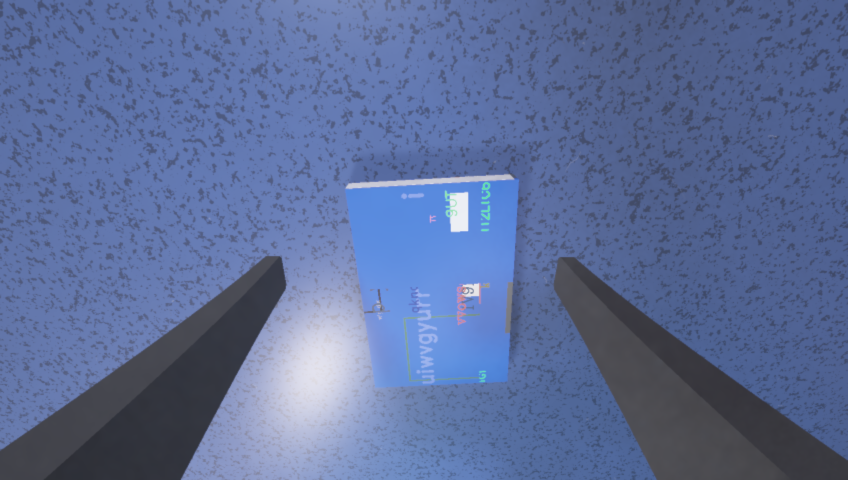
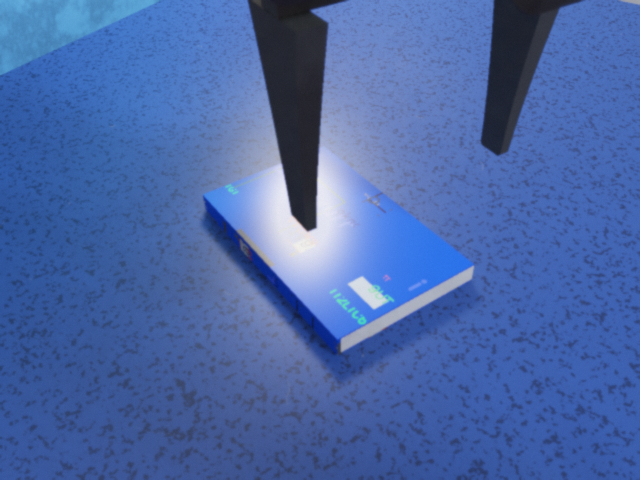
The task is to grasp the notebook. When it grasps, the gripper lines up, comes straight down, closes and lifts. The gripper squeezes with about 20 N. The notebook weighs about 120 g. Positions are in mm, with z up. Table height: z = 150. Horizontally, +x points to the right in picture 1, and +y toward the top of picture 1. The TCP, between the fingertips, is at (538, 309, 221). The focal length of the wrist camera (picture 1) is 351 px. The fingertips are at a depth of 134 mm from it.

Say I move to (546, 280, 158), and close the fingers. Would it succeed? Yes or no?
Yes
